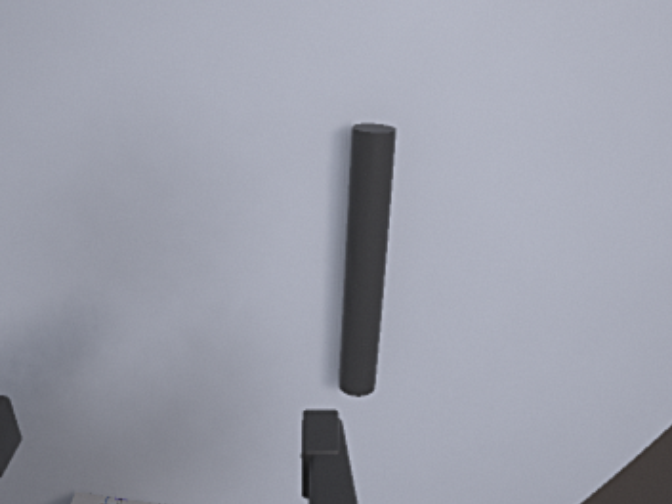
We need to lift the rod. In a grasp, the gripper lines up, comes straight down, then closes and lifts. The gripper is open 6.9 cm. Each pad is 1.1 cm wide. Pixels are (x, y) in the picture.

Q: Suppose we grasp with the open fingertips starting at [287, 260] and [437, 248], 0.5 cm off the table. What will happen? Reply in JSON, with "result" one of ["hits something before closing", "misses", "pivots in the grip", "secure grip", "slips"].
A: {"result": "secure grip"}
